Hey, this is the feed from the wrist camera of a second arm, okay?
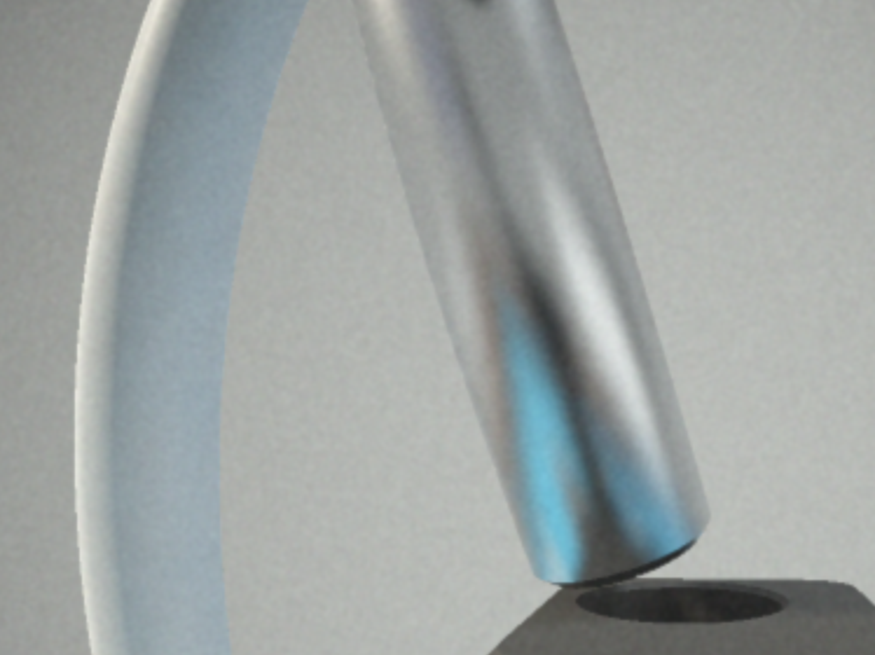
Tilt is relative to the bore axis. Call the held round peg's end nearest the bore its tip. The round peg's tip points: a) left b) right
b

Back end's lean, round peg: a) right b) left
b

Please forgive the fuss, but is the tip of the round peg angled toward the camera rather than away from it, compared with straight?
No

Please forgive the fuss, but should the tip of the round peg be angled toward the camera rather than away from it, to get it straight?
Yes

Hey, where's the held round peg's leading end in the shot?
(624, 551)

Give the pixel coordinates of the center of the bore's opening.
(682, 599)

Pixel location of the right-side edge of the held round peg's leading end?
(700, 530)

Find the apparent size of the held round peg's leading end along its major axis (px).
158

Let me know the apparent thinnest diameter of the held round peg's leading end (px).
51

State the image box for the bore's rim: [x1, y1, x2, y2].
[582, 581, 783, 622]

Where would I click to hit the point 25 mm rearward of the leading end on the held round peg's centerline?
(563, 363)

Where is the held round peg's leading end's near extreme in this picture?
(626, 580)

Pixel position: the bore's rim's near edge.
(687, 622)

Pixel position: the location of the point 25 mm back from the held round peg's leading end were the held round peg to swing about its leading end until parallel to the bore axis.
(624, 355)

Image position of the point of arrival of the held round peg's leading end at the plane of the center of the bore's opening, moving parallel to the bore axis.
(624, 597)
